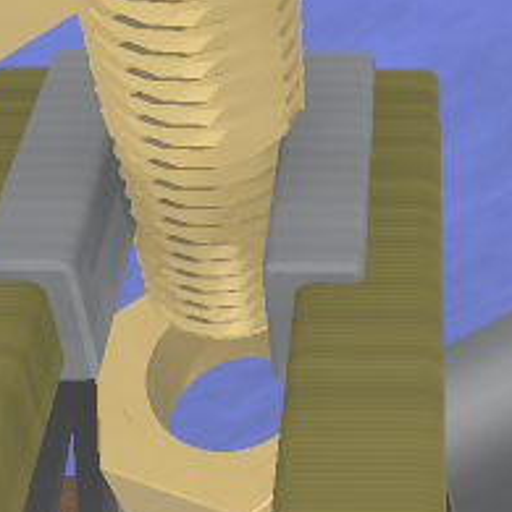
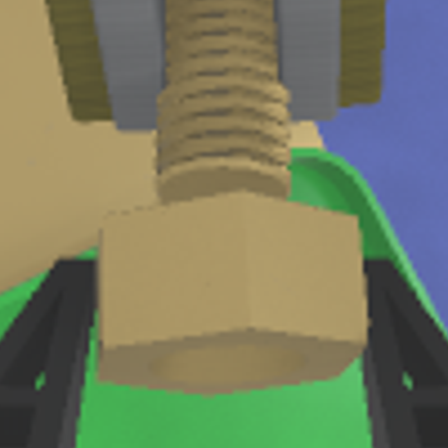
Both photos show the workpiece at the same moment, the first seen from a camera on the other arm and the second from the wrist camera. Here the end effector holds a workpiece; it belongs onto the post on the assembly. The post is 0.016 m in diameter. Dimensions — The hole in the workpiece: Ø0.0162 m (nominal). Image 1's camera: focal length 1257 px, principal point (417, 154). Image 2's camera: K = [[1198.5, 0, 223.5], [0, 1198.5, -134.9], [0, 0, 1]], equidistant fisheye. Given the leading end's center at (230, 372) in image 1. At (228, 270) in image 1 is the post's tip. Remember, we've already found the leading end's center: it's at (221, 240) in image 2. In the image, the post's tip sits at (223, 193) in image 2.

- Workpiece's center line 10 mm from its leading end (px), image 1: (241, 413)
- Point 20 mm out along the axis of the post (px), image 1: (242, 367)
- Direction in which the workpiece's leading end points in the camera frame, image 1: [0.00, -0.57, -0.82]
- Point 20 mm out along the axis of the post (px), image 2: (223, 364)
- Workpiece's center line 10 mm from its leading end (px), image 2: (226, 331)
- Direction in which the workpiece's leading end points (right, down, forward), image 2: [-0.05, -0.80, 0.60]
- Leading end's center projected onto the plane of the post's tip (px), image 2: (221, 169)
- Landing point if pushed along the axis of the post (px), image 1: (223, 330)

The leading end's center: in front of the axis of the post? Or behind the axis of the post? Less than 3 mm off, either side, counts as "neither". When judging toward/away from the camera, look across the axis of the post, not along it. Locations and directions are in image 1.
In front

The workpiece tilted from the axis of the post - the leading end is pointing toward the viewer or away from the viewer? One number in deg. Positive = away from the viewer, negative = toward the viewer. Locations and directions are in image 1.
-1.5

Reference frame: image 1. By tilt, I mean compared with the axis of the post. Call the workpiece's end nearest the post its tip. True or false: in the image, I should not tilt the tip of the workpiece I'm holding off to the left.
True

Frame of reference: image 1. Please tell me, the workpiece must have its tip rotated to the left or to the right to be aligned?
To the right.
